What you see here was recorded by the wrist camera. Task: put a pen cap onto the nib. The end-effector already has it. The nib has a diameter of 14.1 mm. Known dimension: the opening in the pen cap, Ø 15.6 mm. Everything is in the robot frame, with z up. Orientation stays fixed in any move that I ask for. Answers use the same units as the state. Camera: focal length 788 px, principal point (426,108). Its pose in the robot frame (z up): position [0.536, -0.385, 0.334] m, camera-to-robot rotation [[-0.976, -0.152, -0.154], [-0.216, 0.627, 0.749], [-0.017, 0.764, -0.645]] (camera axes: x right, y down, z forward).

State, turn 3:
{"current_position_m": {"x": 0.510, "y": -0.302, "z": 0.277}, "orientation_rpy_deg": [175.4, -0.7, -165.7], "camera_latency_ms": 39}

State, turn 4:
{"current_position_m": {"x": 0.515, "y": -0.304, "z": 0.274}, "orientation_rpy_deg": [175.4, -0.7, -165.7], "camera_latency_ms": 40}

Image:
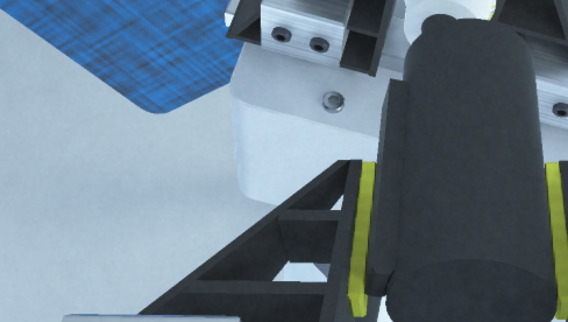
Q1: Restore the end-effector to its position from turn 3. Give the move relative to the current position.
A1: {"x": -0.005, "y": 0.002, "z": 0.003}
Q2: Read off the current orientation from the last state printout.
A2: [175.4, -0.7, -165.7]
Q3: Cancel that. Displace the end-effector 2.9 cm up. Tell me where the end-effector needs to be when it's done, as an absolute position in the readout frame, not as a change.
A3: {"x": 0.515, "y": -0.304, "z": 0.303}
